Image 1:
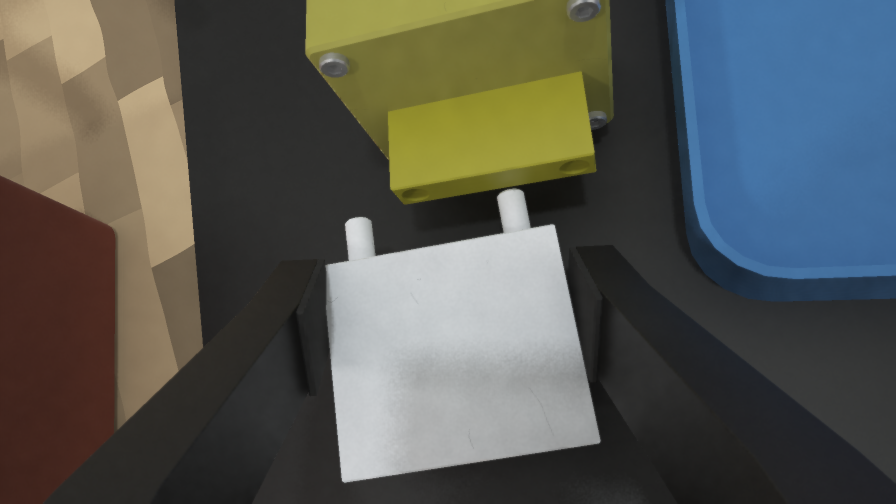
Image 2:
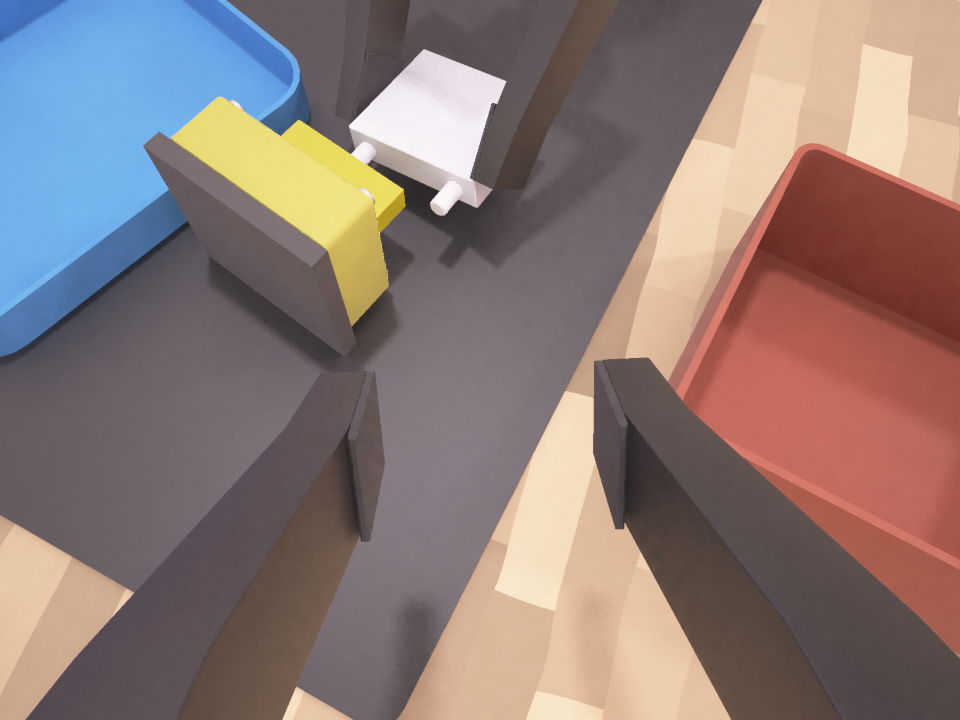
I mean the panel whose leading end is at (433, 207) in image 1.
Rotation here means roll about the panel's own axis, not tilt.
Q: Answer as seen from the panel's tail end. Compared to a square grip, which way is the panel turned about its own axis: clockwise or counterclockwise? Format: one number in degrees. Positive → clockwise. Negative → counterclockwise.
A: -6
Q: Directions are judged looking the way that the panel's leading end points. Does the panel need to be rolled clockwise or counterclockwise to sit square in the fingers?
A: clockwise
